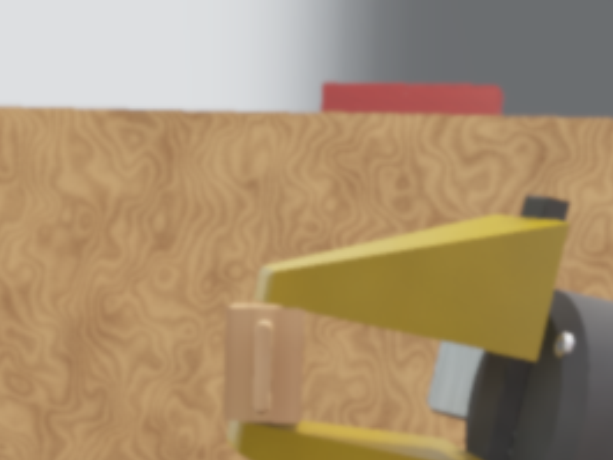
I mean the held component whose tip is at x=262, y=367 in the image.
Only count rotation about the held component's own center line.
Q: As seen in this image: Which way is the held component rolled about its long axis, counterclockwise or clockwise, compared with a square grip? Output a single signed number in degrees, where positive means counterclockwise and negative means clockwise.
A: 9.9

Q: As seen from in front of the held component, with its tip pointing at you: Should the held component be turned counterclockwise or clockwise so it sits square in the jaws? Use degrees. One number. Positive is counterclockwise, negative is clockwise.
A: -9.9

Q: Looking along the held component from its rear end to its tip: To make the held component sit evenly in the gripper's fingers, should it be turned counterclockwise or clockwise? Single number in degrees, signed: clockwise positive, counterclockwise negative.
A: -9.9

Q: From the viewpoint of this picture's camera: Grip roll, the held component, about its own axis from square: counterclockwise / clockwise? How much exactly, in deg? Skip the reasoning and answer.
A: Counterclockwise, 9.9°
